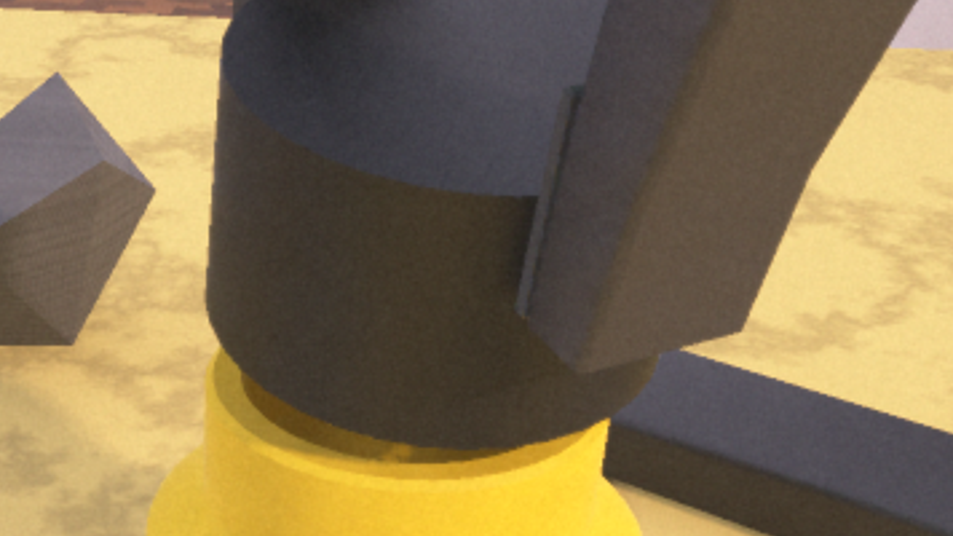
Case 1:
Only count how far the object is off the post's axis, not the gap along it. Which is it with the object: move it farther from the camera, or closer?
Move it closer to the camera, 1 mm.
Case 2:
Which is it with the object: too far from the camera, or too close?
Too far from the camera, 1 mm.
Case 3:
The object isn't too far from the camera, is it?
Yes, it is.
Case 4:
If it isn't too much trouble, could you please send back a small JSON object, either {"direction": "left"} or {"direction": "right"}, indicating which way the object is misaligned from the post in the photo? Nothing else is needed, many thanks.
{"direction": "right"}
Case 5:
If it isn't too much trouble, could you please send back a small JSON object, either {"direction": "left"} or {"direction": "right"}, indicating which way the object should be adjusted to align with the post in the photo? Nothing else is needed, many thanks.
{"direction": "left"}
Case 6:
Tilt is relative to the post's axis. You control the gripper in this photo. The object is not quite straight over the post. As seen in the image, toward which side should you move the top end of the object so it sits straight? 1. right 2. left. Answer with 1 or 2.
2
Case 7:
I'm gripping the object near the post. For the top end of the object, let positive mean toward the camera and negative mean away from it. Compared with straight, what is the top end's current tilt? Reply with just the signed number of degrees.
8
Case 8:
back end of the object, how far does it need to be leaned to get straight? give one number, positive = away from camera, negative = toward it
+8°
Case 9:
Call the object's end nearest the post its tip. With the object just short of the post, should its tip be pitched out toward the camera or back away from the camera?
Out toward the camera
